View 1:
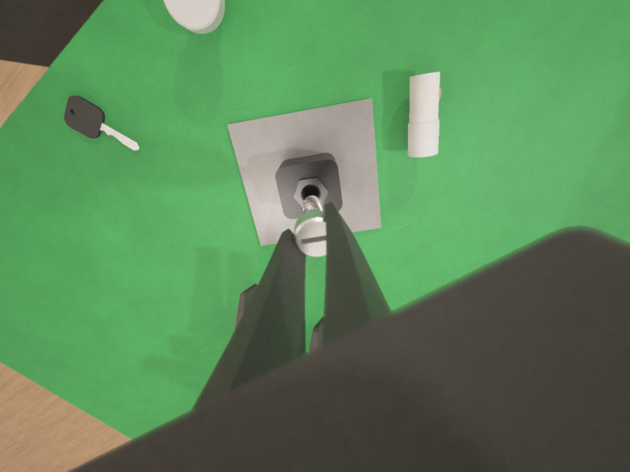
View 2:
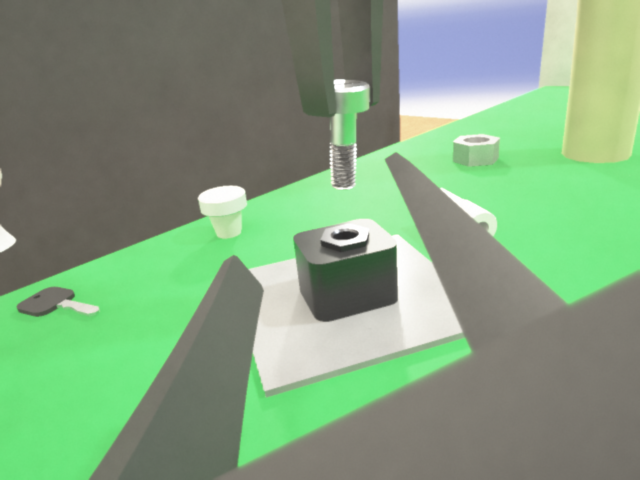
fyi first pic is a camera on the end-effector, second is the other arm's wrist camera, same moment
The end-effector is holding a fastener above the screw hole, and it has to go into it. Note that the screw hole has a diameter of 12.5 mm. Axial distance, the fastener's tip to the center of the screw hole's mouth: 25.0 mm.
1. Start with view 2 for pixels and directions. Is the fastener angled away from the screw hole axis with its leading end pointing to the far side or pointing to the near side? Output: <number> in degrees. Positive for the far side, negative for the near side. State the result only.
3

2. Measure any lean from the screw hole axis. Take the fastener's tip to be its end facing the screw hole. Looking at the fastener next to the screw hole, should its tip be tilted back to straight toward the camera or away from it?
Its tip should be tilted back toward the camera.

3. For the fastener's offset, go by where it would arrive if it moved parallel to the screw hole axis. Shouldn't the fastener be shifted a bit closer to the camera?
Yes

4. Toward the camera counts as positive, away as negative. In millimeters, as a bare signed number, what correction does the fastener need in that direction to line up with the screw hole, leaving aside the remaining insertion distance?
1.1

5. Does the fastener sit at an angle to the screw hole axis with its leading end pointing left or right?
Left
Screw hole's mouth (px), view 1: (310, 194)
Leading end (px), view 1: (312, 203)
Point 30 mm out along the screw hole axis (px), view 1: (310, 207)
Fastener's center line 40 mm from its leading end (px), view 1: (316, 233)
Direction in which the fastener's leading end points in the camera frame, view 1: [-0.06, -0.48, 0.88]
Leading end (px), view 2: (343, 185)
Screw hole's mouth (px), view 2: (344, 234)
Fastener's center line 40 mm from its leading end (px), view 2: (343, 100)
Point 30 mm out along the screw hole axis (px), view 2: (340, 176)
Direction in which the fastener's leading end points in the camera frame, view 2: [0.03, 0.88, 0.48]
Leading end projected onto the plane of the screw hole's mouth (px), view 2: (347, 233)
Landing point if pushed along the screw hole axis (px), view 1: (312, 193)
